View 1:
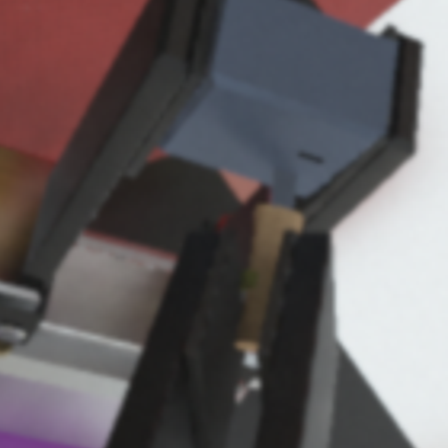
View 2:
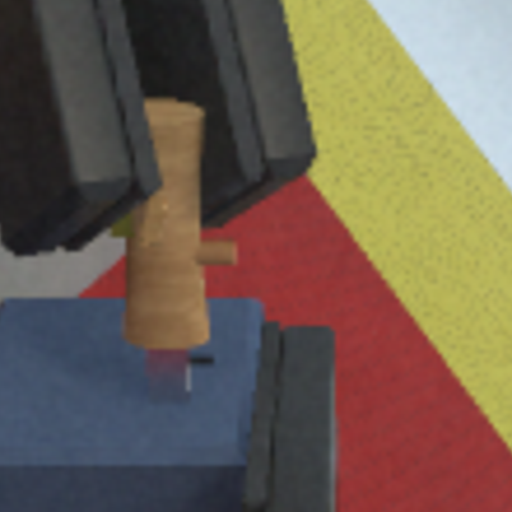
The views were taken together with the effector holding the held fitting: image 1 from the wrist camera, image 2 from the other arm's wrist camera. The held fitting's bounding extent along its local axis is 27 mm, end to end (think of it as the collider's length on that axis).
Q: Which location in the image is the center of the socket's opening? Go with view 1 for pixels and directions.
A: (311, 157)
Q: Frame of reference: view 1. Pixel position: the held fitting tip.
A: (285, 172)
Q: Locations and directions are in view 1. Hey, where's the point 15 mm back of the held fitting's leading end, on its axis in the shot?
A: (271, 266)
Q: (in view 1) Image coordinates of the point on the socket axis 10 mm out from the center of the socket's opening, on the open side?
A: (300, 220)
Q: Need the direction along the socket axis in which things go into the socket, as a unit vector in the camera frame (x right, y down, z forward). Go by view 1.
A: [0.10, -0.91, 0.41]
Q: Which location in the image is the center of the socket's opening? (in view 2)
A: (190, 360)
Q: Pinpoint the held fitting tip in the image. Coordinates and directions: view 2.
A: (170, 400)
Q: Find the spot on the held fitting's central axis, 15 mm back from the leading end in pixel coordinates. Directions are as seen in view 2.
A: (163, 249)
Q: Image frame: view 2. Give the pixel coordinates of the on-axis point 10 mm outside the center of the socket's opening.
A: (184, 264)
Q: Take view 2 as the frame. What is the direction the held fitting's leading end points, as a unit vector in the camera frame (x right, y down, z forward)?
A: [-0.04, 0.83, 0.56]
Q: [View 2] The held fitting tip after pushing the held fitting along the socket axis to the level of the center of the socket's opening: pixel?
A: (170, 402)
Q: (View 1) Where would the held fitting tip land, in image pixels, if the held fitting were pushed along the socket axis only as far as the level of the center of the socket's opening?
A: (285, 171)
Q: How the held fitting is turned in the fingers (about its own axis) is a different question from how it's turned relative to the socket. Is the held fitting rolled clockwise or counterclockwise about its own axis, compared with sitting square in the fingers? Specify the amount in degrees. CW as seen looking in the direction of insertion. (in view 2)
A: Can't tell exactly from this view: probably between 71° clockwise and 20° clockwise. A closer look or another angle would help.
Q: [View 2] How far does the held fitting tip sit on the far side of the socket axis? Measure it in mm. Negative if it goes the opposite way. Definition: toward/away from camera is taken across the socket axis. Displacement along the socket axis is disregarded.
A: -6
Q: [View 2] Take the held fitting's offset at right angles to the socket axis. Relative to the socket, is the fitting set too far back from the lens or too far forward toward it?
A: Too far forward toward the lens, 6 mm.
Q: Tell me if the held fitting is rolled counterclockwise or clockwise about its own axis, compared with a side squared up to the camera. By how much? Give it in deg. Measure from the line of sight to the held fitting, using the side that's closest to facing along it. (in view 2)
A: Hard to tell from this view: somewhere between 19° clockwise and 31° counterclockwise. I'd look again from closer, or from another side.
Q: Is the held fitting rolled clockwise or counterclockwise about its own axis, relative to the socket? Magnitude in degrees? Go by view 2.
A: Unclear from this view: somewhere between 35° clockwise and 15° counterclockwise. I'd look again from closer, or from another side.
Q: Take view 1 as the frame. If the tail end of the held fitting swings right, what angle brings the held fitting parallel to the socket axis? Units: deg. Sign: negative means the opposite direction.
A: -1
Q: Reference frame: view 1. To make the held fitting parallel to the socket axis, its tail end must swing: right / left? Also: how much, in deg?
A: 1° left
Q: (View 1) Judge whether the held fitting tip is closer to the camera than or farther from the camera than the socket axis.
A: farther
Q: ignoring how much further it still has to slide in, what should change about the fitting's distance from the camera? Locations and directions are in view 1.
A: make it closer
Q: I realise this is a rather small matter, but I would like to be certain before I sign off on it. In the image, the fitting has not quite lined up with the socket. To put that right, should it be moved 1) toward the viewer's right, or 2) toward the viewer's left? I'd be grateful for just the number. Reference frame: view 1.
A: 1
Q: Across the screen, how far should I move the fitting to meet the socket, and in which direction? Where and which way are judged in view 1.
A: 3 mm to the right
